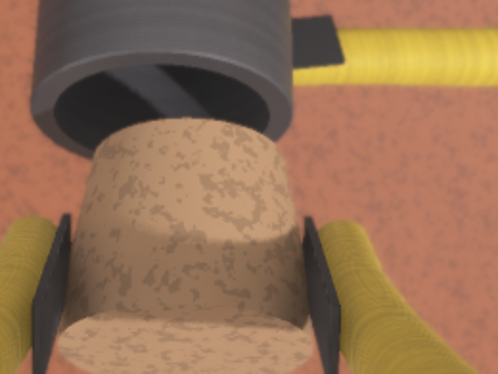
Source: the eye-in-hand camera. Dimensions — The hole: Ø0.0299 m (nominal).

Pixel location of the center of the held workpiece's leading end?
[189, 163]
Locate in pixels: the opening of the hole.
[161, 117]
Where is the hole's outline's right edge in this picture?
[269, 119]
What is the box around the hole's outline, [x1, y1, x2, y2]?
[53, 64, 269, 163]
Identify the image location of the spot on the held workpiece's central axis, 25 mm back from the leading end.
[185, 347]
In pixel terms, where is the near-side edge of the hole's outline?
[162, 64]
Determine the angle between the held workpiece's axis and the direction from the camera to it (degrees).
64°
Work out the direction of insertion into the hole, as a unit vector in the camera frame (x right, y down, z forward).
[0.01, -0.86, 0.51]
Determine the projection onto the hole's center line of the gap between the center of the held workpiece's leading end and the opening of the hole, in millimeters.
8.7 mm
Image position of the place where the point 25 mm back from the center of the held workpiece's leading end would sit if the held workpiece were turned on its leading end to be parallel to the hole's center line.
[186, 348]
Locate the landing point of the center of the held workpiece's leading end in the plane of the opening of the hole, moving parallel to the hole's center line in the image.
[189, 105]
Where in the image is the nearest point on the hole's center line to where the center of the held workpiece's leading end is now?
[160, 174]
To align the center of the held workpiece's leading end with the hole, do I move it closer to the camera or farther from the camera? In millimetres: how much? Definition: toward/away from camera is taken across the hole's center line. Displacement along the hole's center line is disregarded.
farther, 3.6 mm
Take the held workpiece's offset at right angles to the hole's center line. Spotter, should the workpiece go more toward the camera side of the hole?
No
